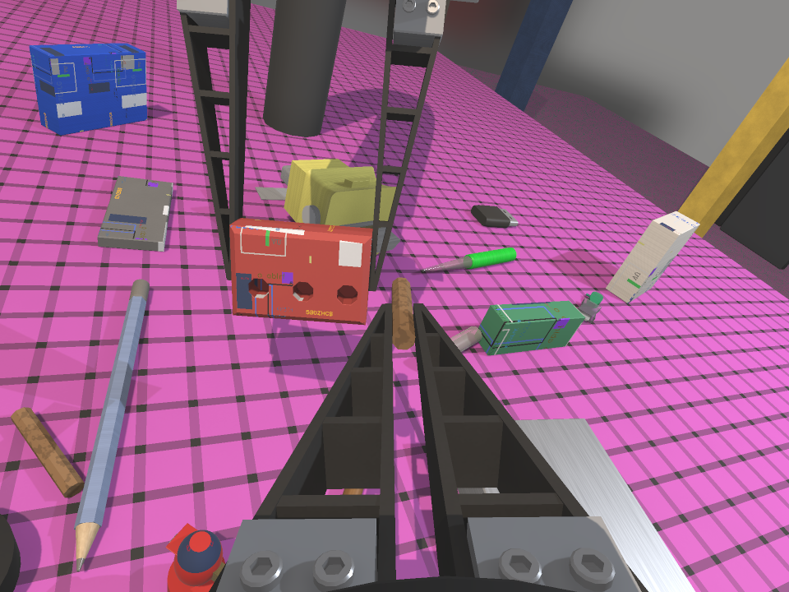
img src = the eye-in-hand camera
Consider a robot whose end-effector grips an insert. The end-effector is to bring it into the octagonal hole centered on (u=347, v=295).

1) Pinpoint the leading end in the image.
(400, 285)

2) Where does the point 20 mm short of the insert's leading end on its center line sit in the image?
(402, 307)

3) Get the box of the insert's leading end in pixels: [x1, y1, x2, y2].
[391, 277, 409, 294]

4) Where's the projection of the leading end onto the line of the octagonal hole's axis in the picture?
(346, 296)

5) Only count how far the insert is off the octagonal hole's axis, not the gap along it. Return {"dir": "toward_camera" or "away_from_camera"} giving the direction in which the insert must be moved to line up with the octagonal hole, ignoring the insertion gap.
{"dir": "away_from_camera"}

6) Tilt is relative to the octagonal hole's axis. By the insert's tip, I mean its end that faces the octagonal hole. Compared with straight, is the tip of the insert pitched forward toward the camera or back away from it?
The tip is pitched forward toward the camera.

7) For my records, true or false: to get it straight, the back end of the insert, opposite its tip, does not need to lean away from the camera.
True

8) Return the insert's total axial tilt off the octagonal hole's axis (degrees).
3
